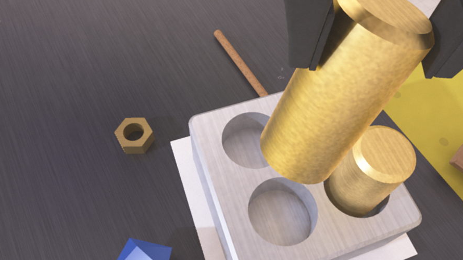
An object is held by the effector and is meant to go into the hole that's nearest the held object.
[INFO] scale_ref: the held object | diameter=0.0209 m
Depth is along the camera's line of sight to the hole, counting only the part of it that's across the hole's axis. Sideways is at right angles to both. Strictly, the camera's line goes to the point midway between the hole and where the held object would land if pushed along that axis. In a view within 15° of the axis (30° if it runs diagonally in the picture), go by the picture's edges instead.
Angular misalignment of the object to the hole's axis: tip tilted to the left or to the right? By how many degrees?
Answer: 7° left
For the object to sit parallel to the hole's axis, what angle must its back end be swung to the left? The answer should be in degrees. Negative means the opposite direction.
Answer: 7
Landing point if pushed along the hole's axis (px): (272, 209)
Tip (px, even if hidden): (293, 156)
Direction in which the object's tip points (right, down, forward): [-0.32, 0.68, 0.66]
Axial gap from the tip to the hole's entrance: 47.5 mm
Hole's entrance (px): (283, 210)
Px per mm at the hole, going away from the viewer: 2.6
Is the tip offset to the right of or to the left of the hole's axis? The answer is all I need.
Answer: Left
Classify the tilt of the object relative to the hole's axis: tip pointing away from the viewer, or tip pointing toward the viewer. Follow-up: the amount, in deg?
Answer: 20° toward
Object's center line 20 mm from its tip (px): (328, 103)
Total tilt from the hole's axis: 21°
